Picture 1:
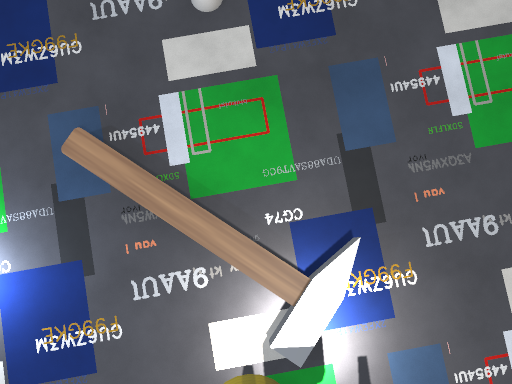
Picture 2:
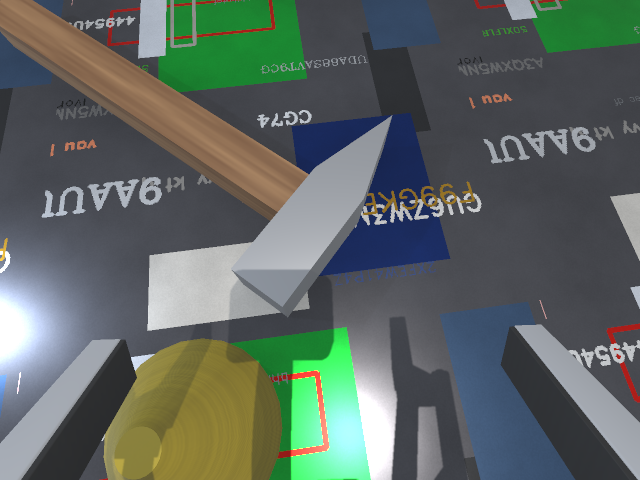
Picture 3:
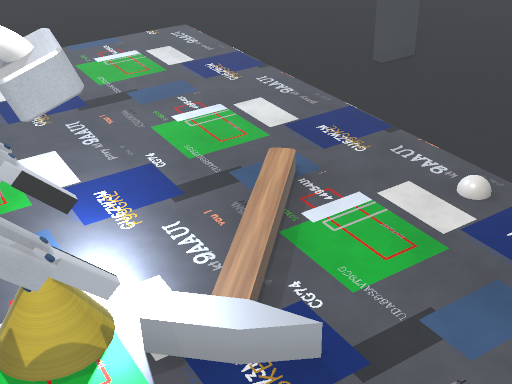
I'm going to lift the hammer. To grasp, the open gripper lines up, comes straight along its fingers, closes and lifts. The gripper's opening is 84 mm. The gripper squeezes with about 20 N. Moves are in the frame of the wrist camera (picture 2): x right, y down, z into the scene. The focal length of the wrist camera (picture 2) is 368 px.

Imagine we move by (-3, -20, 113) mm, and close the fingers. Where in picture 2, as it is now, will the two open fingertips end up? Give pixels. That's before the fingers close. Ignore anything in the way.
(234, 251) and (391, 246)

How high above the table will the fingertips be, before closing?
9 mm

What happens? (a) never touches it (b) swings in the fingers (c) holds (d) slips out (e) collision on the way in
b
